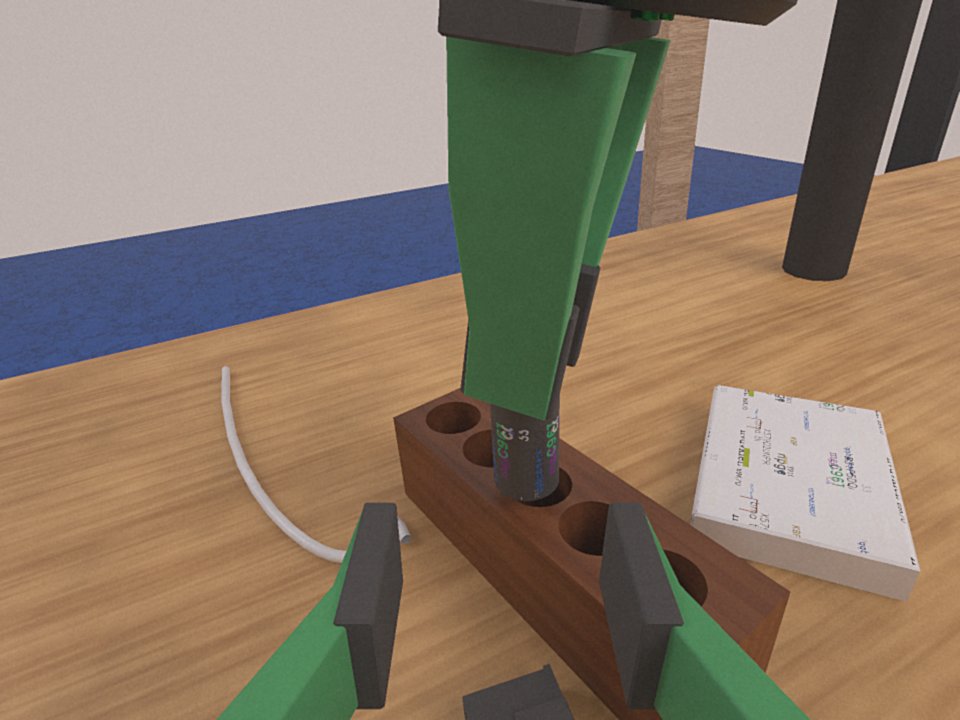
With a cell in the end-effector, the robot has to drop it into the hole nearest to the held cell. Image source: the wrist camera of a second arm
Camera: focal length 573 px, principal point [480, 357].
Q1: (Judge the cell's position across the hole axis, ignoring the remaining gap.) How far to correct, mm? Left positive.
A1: -4.1 mm
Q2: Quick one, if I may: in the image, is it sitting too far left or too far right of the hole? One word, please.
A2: left
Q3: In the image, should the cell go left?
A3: No
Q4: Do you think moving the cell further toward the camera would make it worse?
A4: Yes
